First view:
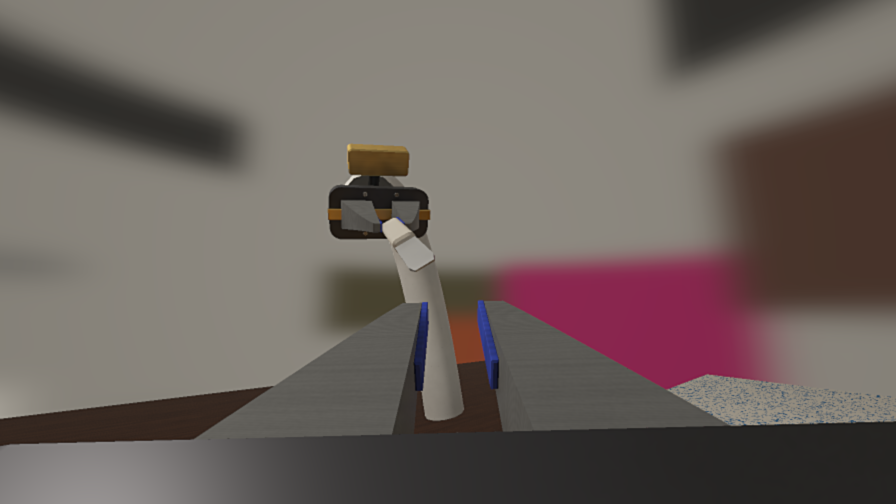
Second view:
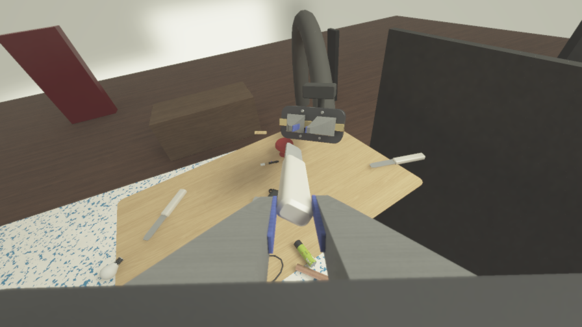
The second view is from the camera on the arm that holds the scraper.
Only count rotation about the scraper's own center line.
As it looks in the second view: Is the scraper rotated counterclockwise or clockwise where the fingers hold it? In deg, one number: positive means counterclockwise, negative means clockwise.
-30.2

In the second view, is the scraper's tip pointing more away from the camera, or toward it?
Away

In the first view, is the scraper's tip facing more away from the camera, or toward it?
Toward
